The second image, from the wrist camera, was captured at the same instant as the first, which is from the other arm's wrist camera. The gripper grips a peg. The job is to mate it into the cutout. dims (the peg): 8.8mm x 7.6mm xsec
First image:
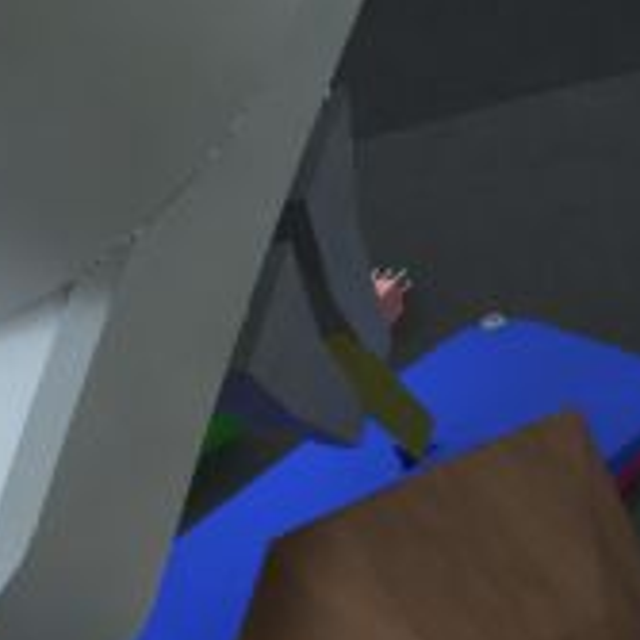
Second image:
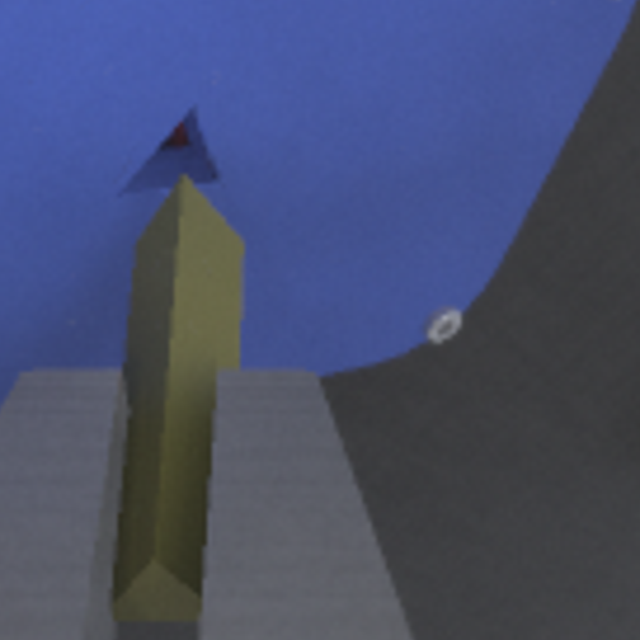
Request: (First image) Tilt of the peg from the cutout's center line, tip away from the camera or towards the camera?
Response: away

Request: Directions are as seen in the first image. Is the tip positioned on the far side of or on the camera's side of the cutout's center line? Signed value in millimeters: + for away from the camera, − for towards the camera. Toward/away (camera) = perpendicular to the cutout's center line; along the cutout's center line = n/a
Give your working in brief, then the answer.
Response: The first image: tip at (417, 440), cutout at (413, 453)
The second image: tip at (187, 219), cutout at (178, 163)
Let g be the gap along the axis, d the offset away from the first image's camera, and s the offset to the right in the first image
s ≈ 1.1 mm
In the first image it looks 2.1 mm out along the axis: 0.83 g + 0.56 d = 2.1
In the second image it looks -2.0 mm across the axis (right is positive): 0.98 d + 0.18 s = -2.0
Solving: g = 4.0 mm, d = -2.2 mm
Answer: -2.2

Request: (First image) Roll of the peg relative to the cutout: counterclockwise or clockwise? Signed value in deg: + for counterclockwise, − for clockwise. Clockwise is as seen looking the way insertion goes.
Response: +19

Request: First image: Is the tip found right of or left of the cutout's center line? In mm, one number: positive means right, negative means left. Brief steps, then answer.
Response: Tip at (417, 440), cutout at (413, 453)
Gap along the axis ≈ 4.0 mm
Pushed straight in, it lands at (420, 458)
Its miss has a component of 5.9 px right
Scale that way ≈ 5.55 px/mm
Offset = 5.9 / 5.55 = 1.1 mm
Answer: +1.1
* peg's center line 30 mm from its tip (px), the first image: (342, 364)
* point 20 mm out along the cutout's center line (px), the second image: (302, 336)
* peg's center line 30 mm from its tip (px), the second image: (165, 538)
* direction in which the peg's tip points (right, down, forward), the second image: [0.00, -0.80, 0.60]
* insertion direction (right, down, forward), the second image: [-0.50, -0.72, 0.48]
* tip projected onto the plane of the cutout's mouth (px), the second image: (165, 187)

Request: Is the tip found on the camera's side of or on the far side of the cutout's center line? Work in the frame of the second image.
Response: far side

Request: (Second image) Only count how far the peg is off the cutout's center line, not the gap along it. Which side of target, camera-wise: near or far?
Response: Far.
